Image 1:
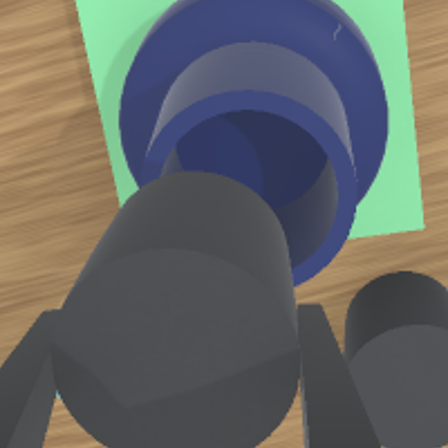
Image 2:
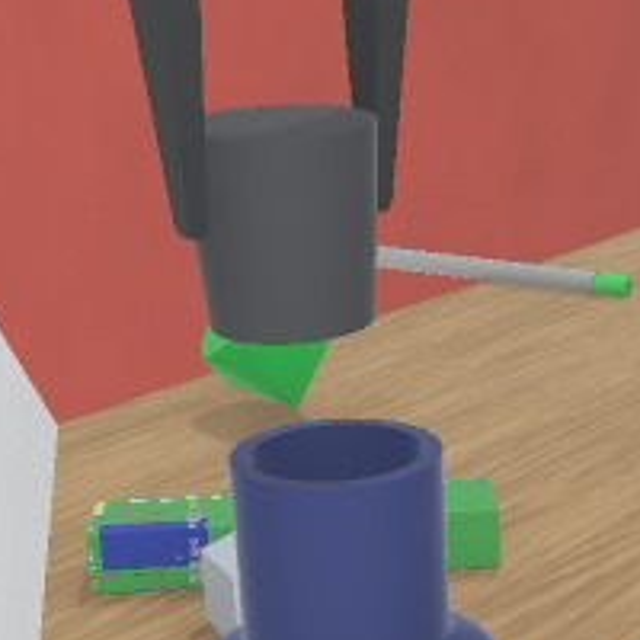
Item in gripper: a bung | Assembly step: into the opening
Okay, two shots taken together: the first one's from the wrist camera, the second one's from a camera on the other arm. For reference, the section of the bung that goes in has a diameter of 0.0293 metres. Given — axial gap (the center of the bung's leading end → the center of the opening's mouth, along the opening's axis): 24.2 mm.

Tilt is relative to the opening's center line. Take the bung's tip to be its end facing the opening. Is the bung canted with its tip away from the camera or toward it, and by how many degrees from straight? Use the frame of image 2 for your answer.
Tip away from the camera, 1.5°

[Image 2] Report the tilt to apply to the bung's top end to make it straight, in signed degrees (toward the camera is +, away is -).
-1.5°

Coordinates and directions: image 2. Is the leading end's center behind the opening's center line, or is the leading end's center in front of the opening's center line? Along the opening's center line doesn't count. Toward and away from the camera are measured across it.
In front

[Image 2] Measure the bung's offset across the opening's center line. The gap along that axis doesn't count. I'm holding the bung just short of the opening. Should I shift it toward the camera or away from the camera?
I should shift it away from the camera.
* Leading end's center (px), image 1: x=197, y=257
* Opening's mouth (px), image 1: x=248, y=197
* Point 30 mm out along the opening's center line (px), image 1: x=242, y=270
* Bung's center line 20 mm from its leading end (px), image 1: x=184, y=319
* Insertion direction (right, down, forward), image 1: [0.01, -0.45, 0.89]
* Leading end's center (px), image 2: x=292, y=320
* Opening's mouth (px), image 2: x=336, y=451
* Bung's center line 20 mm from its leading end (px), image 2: x=283, y=198
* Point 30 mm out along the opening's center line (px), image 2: x=325, y=278
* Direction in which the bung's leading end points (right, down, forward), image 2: [0.02, 0.93, 0.37]
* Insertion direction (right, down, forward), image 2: [0.02, 0.94, 0.34]
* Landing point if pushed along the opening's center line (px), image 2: x=302, y=461
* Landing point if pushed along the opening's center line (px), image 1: x=207, y=199

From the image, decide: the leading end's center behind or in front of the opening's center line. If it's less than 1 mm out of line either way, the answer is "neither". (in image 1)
Behind

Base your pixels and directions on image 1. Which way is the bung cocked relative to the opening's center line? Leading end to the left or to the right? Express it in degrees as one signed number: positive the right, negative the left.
1.1
